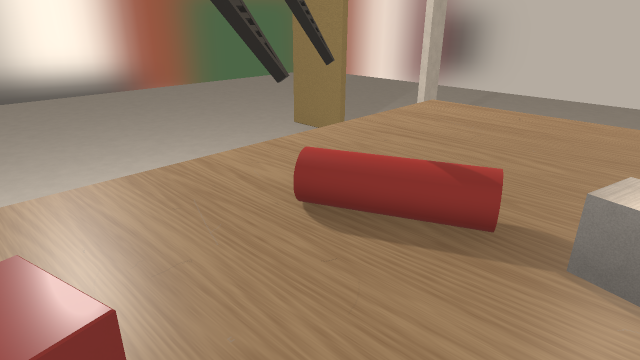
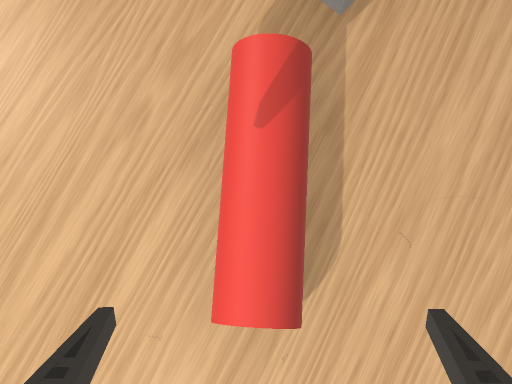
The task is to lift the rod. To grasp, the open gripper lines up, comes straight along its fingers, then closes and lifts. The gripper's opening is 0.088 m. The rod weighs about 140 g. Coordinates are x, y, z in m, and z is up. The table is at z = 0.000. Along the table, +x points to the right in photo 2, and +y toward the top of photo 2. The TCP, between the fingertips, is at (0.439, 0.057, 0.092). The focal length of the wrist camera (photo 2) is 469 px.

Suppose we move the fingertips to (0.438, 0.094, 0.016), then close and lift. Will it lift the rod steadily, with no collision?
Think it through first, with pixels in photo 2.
Open fingertips: (170, 225) and (363, 225)
Their height above the table: 0.016 m
Way in: clear.
The fingers overlap it by 0.030 m from their tips.
Width at the pads: 0.038 m
Once gripped, the pads press on it head-on.
Weight: about 140 g
Center of mass: (264, 181)
The pads can hold that.
Answer: Yes
